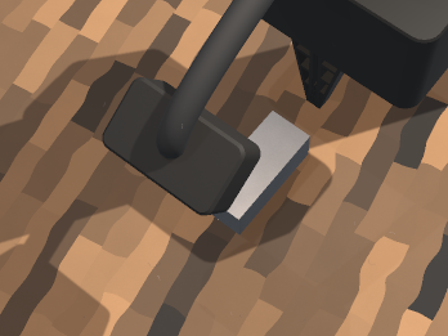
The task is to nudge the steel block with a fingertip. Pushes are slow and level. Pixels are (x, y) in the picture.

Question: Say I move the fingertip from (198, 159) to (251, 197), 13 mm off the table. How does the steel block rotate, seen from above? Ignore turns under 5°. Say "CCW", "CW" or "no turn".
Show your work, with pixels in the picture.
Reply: In the picture, it goes mostly right.
The center of mass is at (256, 172).
The push's line passes below the center of mass.
Pushing right, below the center of mass, turns it counterclockwise.
Answer: CCW
